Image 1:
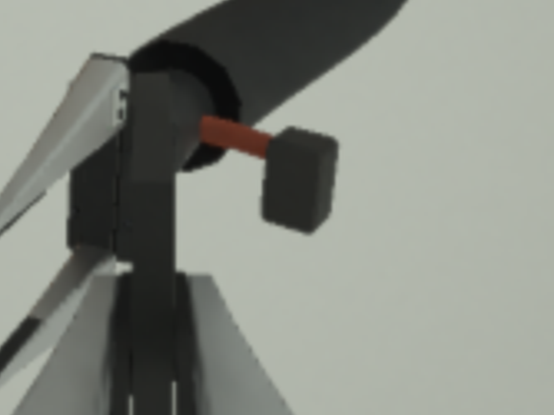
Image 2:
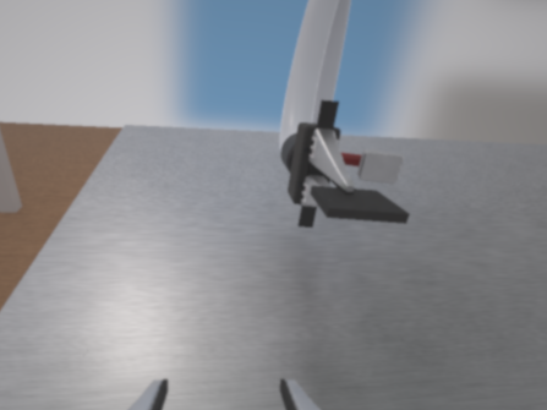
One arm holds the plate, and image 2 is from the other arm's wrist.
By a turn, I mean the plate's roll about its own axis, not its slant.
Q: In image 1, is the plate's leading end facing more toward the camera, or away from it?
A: Away
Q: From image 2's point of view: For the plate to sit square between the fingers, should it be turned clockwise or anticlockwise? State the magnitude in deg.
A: 0.0°
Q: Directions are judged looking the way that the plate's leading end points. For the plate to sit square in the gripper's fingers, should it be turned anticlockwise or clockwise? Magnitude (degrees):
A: 0.0°
